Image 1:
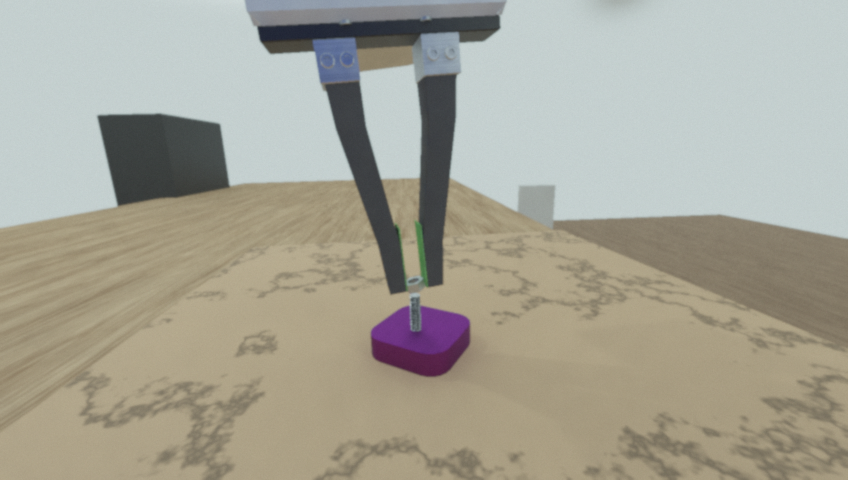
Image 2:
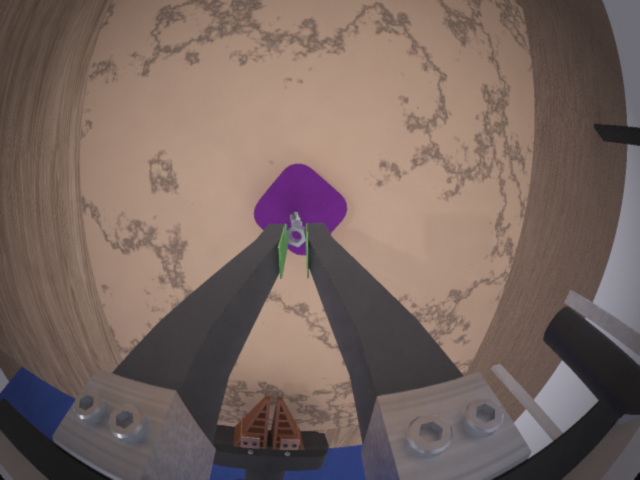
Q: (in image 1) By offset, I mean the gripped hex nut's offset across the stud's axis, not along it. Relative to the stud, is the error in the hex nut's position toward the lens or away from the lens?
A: Toward the lens

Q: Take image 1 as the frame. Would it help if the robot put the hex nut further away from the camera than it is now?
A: Yes

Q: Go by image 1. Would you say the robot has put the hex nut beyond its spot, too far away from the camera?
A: No

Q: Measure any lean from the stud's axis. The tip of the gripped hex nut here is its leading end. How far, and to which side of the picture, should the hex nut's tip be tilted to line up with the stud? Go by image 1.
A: 14° to the left

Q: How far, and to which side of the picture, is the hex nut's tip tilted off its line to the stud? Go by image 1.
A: 14° to the right

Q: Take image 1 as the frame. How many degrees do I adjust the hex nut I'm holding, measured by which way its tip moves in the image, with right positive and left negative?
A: -14°
